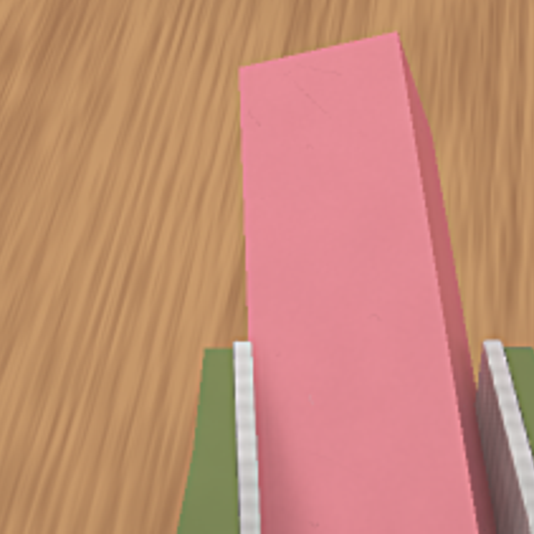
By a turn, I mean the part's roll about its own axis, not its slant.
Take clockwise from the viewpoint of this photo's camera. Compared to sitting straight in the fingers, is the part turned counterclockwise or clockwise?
counterclockwise
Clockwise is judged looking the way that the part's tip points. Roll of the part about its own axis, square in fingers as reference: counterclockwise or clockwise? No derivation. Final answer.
counterclockwise
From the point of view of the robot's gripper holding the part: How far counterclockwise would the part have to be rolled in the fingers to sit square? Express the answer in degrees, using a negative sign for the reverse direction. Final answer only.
-18
